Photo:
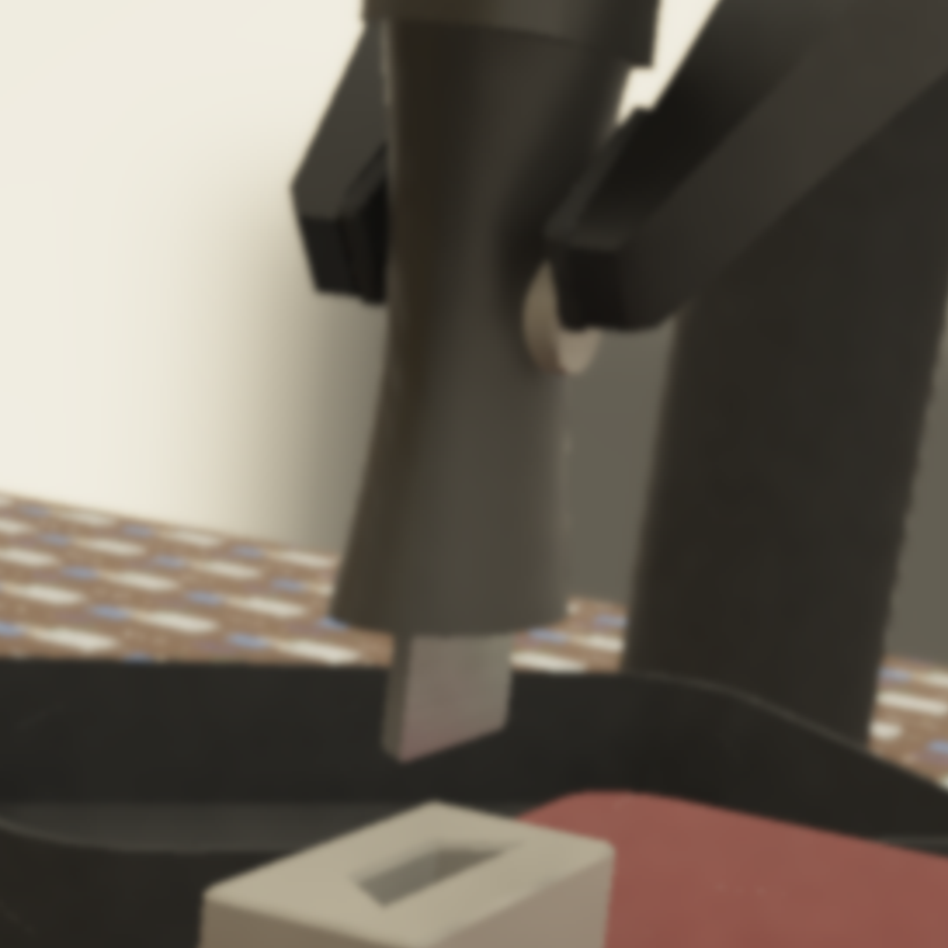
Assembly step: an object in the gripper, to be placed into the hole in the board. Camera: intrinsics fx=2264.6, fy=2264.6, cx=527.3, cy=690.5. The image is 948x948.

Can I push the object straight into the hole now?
Yes. It's lined up and straight, so guide it straight in.
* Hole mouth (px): [425, 864]
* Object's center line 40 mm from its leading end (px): [506, 97]
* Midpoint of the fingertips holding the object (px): [457, 273]
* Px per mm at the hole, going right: 15.5
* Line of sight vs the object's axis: 77.4°
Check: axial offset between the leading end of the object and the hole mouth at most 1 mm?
No
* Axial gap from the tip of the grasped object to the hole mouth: 8.2 mm
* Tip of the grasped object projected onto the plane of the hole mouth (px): [425, 864]
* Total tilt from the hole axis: 0.0°
